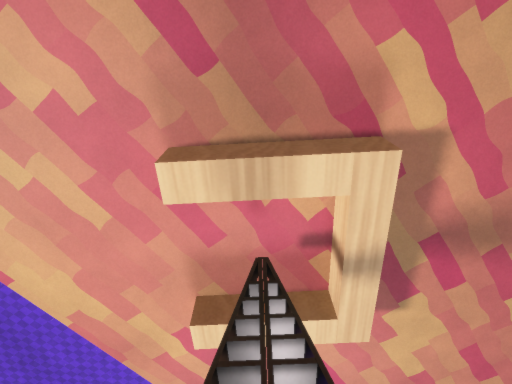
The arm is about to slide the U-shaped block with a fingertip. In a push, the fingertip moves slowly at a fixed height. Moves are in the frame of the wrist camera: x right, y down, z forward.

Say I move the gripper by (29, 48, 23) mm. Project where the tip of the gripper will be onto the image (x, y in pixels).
(308, 333)

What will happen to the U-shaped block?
It slides, and turns counterclockwise by about 5° (seen from above).
